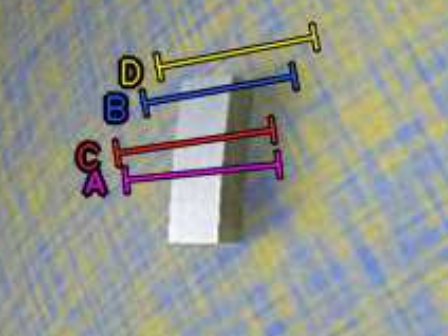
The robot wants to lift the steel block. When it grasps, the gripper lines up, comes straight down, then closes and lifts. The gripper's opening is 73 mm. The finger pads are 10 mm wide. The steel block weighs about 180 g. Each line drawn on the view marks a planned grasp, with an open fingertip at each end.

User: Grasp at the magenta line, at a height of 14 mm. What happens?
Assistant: It's held firmly, and lifts cleanly.
